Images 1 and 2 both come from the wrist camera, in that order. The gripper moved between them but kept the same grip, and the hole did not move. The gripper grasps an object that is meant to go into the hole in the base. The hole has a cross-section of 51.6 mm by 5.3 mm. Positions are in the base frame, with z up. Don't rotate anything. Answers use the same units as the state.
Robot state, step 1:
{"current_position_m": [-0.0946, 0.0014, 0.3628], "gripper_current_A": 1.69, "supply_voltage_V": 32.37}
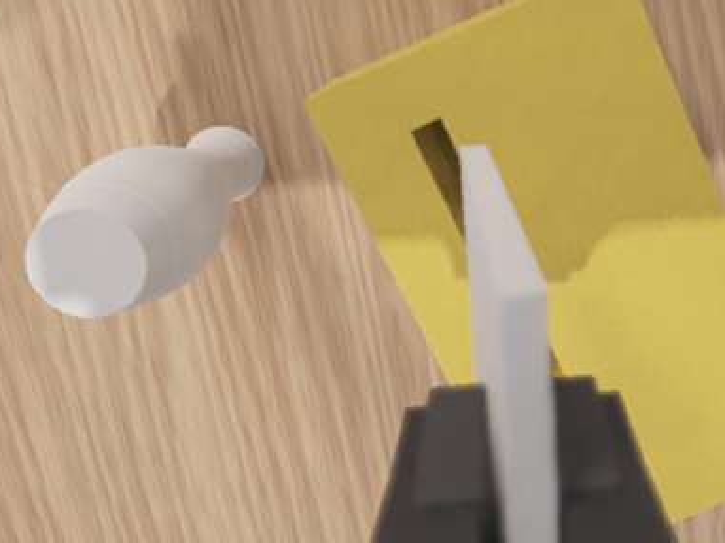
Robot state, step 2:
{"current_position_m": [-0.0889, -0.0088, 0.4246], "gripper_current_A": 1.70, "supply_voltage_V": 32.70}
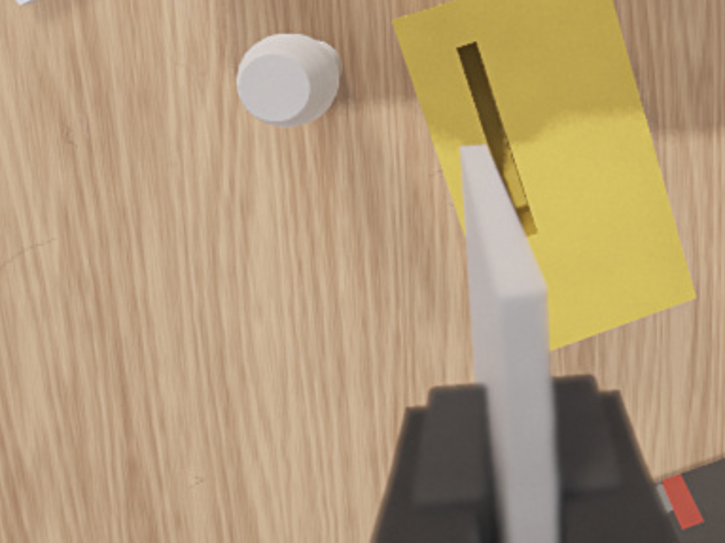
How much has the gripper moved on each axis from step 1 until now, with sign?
[0.0057, -0.0102, 0.0618]

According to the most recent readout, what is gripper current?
1.70 A
